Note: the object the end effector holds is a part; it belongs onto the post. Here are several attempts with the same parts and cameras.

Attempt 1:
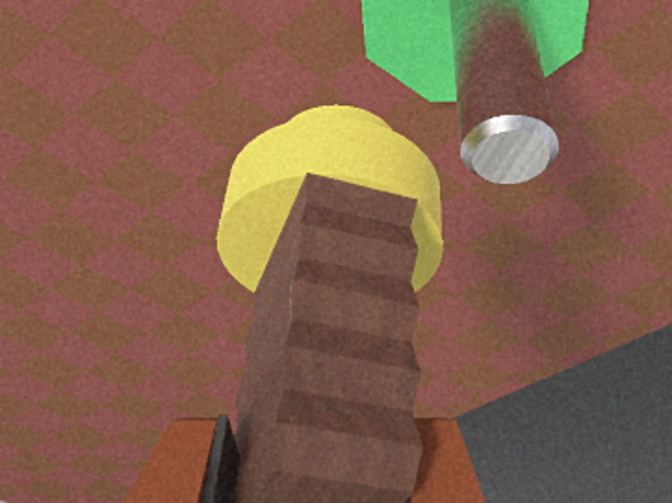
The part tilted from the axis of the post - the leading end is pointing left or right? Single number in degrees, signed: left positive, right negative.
0

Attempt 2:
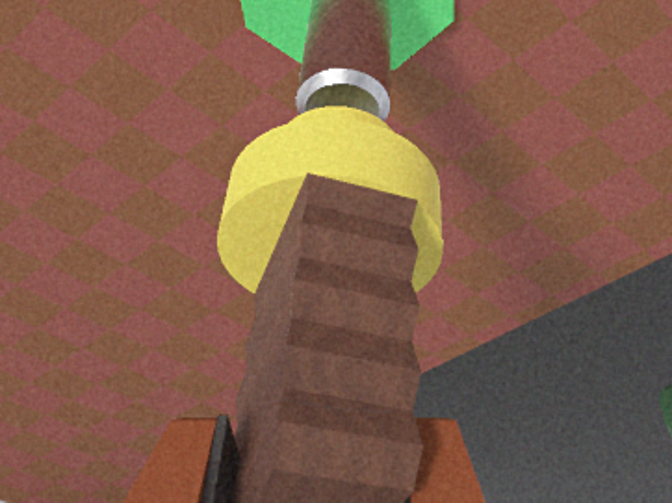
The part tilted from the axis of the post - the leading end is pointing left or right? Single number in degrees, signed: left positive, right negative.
0

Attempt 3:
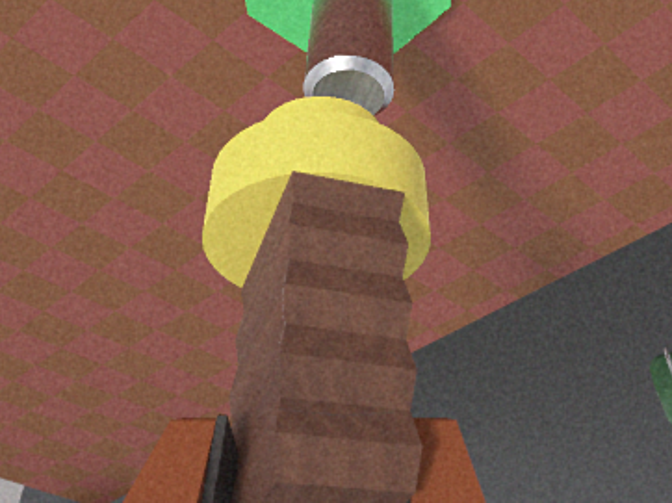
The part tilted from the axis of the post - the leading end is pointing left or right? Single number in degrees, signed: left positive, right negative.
2

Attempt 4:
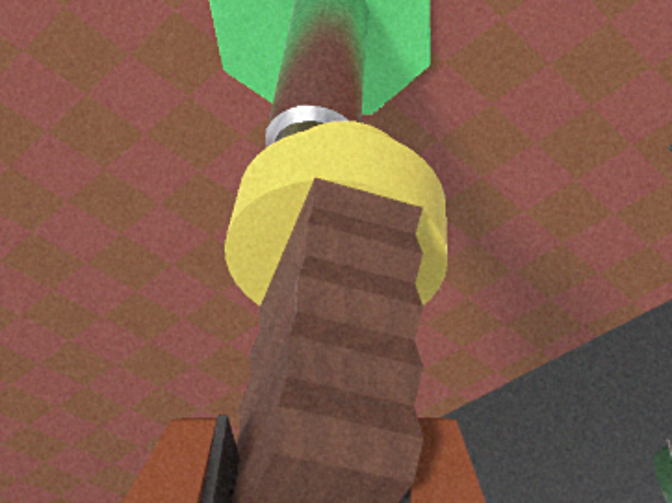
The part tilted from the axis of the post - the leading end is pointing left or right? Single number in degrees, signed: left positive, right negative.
-1

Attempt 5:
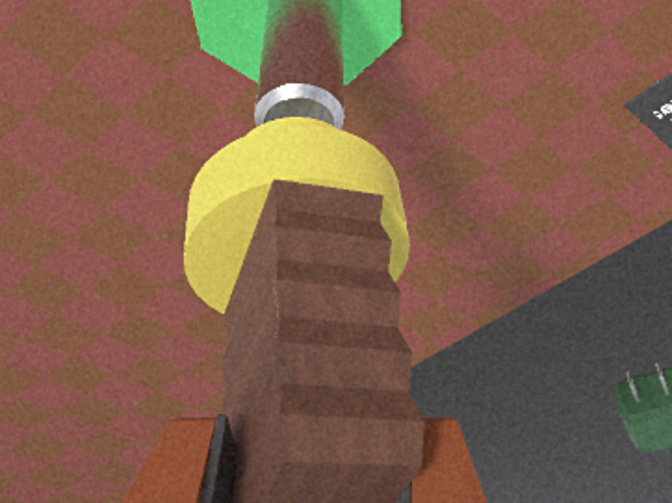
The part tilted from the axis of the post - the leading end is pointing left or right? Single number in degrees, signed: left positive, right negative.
4

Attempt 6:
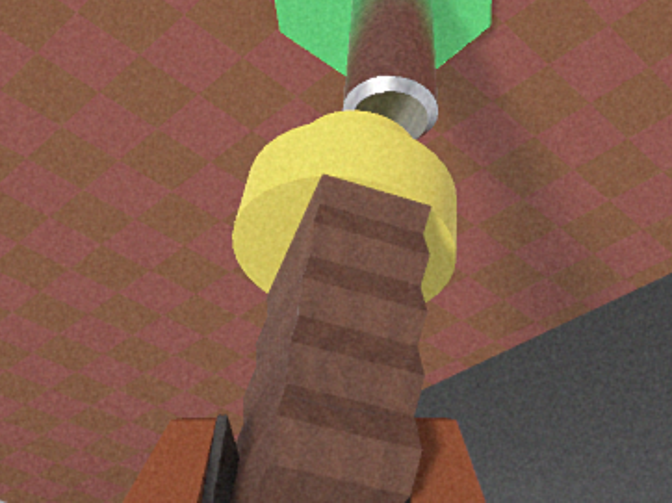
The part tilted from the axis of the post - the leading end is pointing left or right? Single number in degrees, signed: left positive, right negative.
-4

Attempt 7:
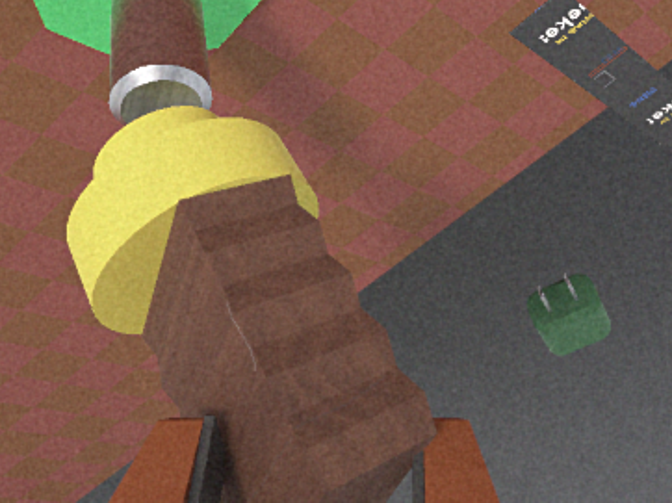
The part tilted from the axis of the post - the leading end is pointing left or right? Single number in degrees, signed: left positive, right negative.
18
